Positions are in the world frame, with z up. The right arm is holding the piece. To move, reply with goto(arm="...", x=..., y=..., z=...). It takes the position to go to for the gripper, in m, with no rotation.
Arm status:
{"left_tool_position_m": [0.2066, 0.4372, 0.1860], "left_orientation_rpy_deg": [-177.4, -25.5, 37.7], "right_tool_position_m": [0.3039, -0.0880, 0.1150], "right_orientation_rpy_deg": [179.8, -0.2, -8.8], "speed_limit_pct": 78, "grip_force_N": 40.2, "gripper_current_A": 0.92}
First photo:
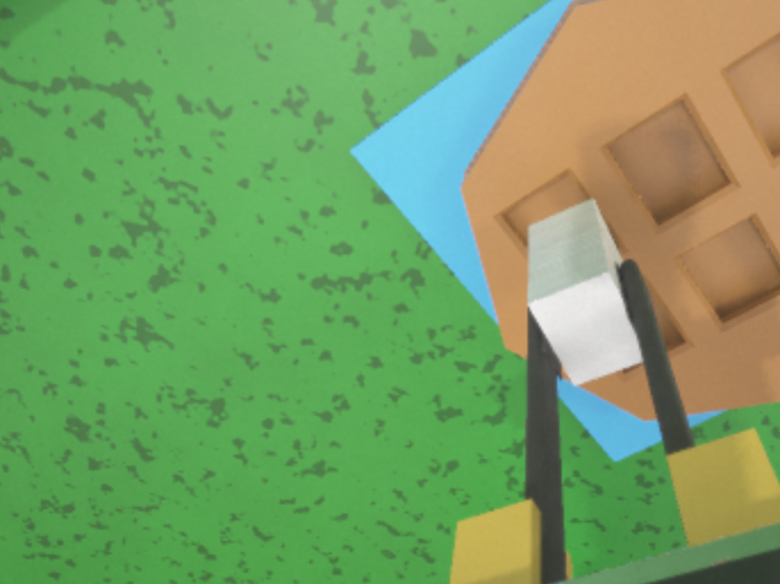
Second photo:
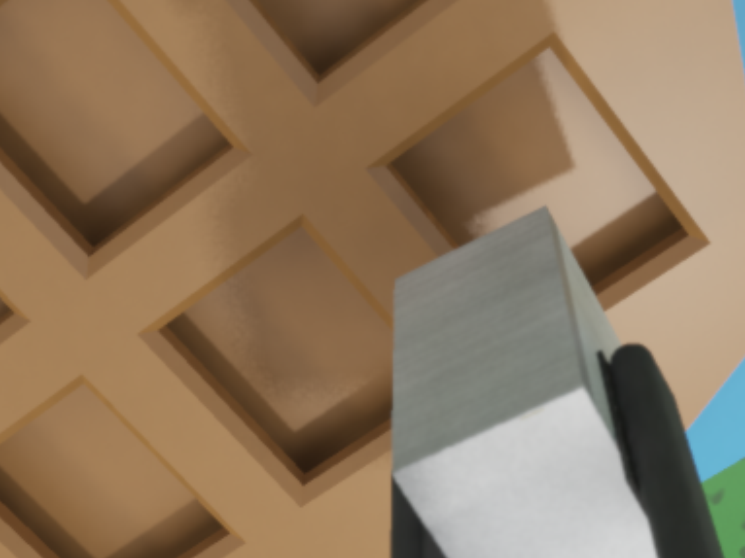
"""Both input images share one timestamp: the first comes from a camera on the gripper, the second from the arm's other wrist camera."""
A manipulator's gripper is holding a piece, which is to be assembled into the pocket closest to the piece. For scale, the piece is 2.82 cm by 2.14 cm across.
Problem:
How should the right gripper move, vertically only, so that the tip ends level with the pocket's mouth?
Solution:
goto(arm="right", x=0.3039, y=-0.0880, z=0.0905)
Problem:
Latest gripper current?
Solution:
0.92 A
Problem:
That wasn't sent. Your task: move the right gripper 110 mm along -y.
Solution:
goto(arm="right", x=0.3039, y=-0.1980, z=0.1150)
